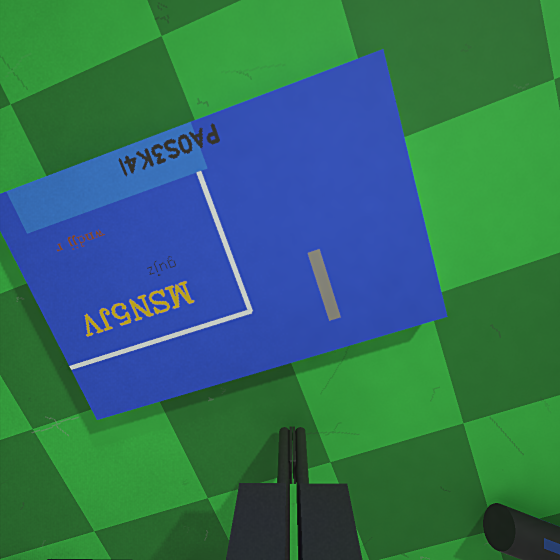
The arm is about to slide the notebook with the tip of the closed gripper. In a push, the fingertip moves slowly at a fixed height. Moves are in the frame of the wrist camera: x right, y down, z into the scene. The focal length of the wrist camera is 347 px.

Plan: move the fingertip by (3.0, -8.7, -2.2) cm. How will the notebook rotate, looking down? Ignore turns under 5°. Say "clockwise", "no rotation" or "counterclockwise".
counterclockwise
